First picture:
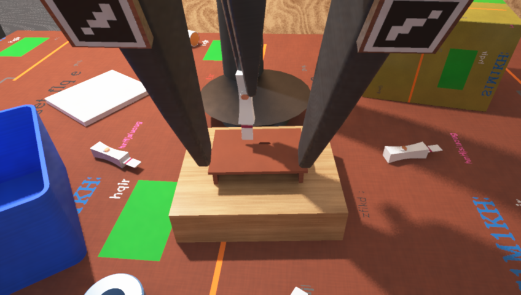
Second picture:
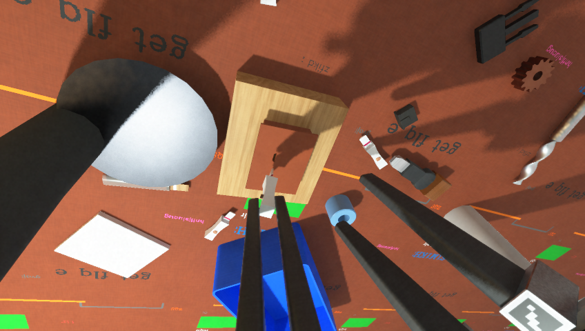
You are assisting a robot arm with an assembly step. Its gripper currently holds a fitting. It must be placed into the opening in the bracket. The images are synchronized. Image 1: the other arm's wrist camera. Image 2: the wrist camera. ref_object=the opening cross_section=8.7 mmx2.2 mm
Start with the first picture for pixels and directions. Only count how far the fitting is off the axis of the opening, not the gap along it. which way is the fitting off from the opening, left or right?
left

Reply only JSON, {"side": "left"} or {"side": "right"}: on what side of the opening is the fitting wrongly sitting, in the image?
{"side": "left"}

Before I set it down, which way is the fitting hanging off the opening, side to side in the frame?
Left

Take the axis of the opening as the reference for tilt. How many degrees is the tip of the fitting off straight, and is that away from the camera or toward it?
9°, toward the camera
